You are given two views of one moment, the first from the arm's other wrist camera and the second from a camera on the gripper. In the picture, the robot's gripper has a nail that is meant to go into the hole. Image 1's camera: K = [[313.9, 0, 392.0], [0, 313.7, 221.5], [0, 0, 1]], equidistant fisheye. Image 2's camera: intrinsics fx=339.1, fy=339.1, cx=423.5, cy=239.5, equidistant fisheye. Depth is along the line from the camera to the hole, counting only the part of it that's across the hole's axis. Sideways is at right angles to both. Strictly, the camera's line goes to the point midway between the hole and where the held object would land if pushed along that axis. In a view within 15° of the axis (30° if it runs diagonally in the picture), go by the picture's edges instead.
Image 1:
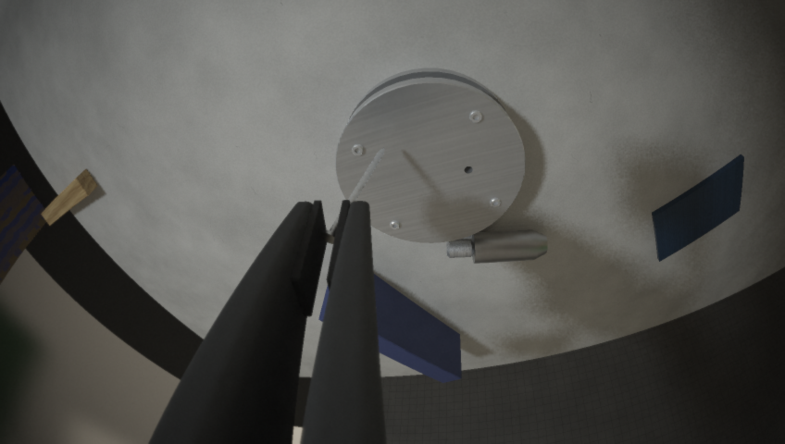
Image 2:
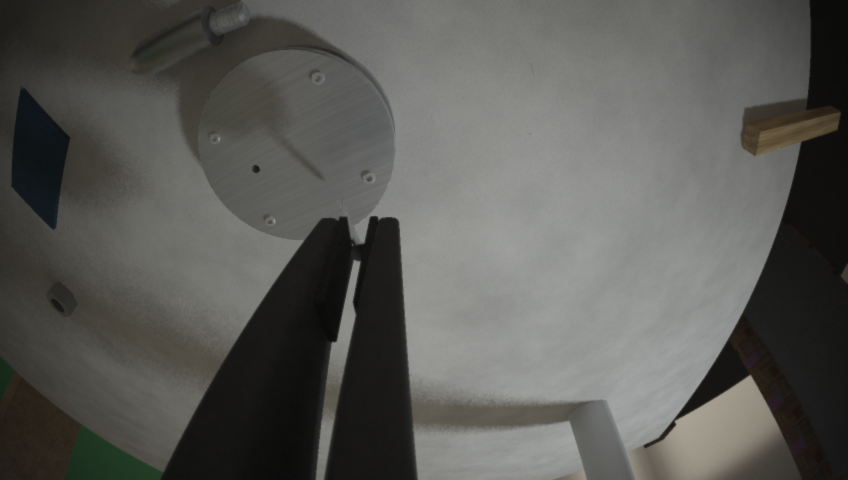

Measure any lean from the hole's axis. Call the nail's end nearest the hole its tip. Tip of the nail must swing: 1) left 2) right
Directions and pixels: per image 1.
1
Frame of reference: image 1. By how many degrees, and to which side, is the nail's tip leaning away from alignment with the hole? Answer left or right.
17 degrees, right
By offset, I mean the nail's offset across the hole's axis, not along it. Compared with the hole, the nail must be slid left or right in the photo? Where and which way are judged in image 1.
Right
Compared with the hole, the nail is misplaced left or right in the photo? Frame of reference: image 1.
Left
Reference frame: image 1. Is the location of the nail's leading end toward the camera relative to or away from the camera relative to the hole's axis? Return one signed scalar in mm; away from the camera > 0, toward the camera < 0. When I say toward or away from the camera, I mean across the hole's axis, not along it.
-13.9
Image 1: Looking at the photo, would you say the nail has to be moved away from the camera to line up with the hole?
Yes
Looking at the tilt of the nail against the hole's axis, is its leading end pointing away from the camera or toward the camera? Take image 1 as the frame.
toward
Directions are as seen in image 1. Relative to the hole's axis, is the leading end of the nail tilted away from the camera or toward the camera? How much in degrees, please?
toward, 8°
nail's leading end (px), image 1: (384, 147)
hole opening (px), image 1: (468, 169)
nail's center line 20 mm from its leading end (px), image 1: (360, 186)
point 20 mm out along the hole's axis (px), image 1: (475, 202)
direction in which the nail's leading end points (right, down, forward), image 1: [0.35, -0.74, 0.58]
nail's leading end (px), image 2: (339, 198)
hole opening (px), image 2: (255, 169)
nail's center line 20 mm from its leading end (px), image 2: (347, 220)
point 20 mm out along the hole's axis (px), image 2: (235, 196)
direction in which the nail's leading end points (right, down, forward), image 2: [-0.35, -0.43, 0.83]
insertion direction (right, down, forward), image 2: [-0.08, -0.60, 0.80]
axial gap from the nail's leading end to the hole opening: 6.4 mm
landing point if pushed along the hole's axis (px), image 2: (341, 189)
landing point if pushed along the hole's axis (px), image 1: (386, 139)
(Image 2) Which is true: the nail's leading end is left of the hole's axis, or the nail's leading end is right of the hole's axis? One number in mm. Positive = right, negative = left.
31.6
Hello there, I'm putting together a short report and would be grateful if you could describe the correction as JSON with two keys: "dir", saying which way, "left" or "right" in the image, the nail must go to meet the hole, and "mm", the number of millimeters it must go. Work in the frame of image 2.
{"dir": "left", "mm": 31.6}
